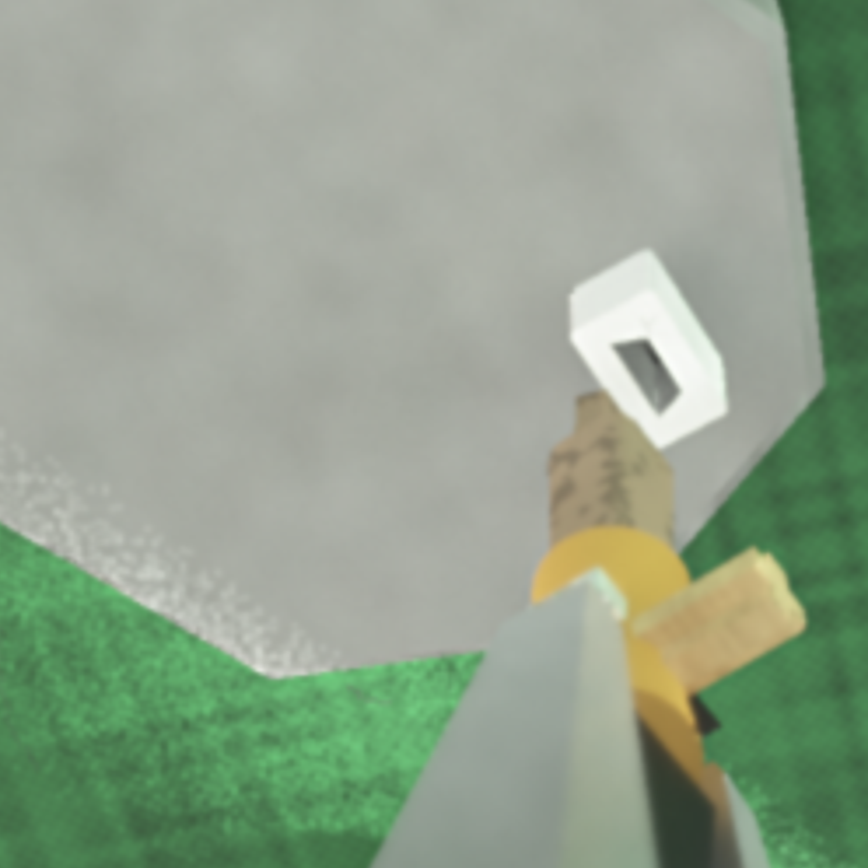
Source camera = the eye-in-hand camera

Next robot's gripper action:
Twist the gripped fitting 4° clockwise, as seen from its tail end. Move the gripped fitting 3 mm right and 2 mm to the near side. Then guide it straight in.

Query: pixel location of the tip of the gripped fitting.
(611, 408)

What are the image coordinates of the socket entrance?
(649, 373)

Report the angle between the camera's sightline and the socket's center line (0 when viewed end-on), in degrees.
25°

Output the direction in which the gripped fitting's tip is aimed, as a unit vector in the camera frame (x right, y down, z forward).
[-0.02, -0.45, 0.89]

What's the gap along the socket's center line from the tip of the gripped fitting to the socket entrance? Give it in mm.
2 mm

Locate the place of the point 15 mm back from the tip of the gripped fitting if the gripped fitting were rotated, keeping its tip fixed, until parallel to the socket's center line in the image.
(611, 508)

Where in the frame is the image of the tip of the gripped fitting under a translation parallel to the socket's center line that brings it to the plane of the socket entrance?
(611, 396)

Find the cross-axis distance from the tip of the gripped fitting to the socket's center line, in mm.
3 mm

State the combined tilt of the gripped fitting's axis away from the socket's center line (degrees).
0°
